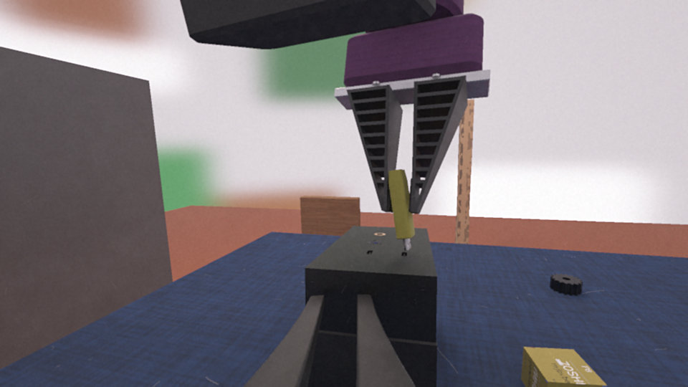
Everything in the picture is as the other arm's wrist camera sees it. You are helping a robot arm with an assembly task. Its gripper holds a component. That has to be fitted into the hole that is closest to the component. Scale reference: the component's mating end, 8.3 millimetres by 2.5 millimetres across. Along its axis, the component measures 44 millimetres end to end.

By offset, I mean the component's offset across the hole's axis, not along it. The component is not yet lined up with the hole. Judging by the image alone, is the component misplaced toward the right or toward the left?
Toward the right
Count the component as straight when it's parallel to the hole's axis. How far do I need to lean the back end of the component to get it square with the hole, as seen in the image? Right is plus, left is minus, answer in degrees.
8.5°
